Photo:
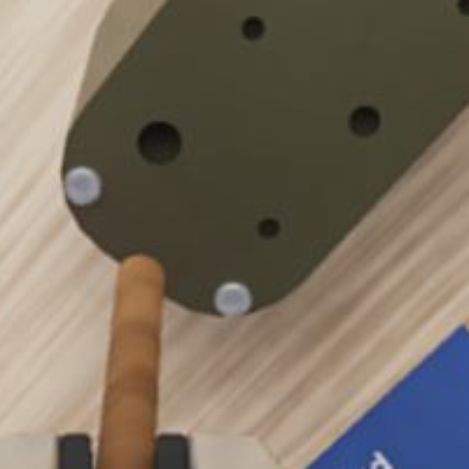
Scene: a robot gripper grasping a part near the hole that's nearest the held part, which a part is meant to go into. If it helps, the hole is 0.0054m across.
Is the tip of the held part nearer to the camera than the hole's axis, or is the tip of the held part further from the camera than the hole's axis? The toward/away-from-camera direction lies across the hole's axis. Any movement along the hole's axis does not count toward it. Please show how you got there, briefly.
Tip at [140, 278], hole at [159, 143]
Gap along the axis ≈ 40.3 mm
Pushed straight in, it lands at [158, 134]
Its miss has a component of 8.6 px nearer to the camera
Scale that way ≈ 8.31 px/mm
Offset = 8.6 / 8.31 = 1.0 mm
Final answer: nearer
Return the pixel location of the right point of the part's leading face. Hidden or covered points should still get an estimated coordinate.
[163, 280]
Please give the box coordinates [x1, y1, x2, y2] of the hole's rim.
[137, 120, 182, 165]
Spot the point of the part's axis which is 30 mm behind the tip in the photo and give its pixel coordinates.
[127, 438]
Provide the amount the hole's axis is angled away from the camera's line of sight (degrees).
19°
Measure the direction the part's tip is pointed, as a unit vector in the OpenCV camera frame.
[0.04, -0.57, 0.82]
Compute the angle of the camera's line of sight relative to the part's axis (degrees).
24°
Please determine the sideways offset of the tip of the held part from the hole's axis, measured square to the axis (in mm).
1.1 mm
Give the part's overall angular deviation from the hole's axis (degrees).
1°
